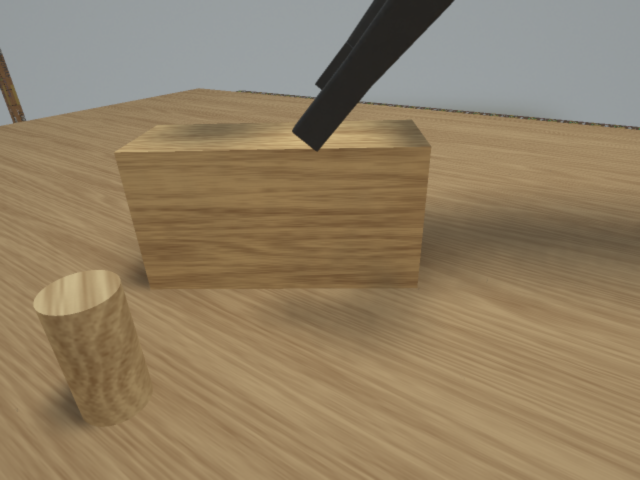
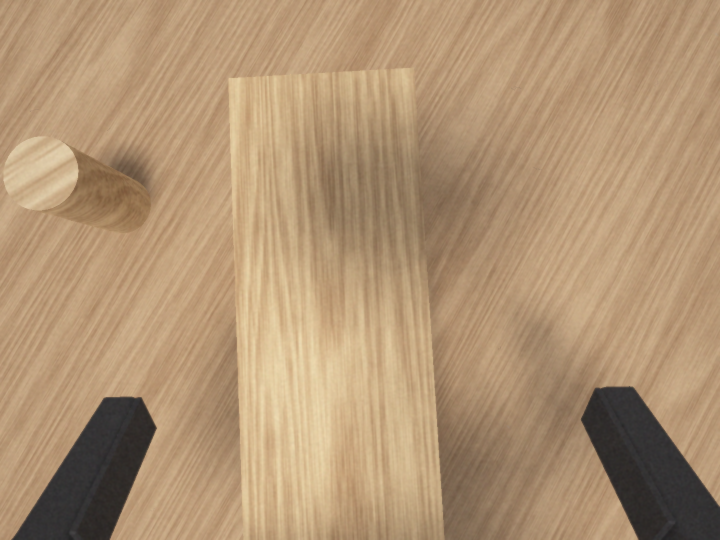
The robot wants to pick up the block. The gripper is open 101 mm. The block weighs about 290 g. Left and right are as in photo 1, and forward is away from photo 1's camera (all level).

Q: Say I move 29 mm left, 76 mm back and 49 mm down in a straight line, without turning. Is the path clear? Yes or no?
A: No
